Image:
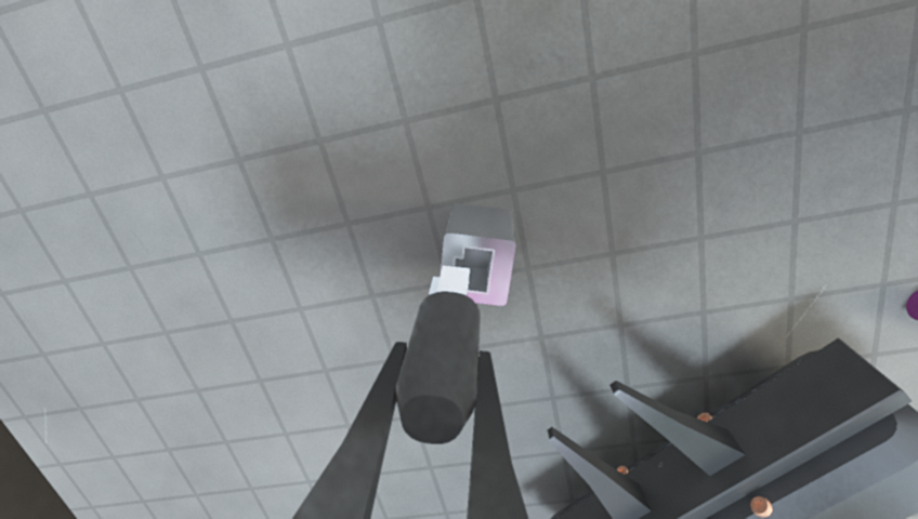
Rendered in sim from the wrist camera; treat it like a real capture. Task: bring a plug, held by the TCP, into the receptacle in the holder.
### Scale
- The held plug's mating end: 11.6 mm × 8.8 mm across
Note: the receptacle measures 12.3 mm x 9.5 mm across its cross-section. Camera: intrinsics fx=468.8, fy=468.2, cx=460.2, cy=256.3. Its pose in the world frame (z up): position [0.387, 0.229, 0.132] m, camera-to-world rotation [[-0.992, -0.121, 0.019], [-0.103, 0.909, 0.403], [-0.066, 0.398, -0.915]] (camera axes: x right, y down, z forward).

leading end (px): [454, 287]
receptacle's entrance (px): [476, 270]
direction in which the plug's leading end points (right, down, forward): [0.07, -0.40, 0.91]
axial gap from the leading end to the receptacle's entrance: 7 mm
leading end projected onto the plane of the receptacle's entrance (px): [456, 275]
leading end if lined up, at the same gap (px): [475, 282]
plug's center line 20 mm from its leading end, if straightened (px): [447, 330]

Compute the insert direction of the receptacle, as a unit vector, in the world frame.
[0.00, 0.00, -1.00]

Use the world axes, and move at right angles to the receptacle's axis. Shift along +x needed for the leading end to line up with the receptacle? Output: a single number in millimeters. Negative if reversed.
-5

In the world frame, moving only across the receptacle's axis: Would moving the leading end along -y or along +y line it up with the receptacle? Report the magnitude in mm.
2 mm -y

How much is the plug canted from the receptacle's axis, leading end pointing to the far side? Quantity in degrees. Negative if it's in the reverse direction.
0.0

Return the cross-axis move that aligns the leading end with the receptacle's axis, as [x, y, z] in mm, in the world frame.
[-5.0, -2.1, 0.0]

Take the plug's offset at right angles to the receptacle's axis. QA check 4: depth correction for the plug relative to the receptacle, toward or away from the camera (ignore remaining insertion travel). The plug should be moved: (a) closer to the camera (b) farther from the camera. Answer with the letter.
a

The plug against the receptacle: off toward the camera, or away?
away
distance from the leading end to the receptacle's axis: 5 mm
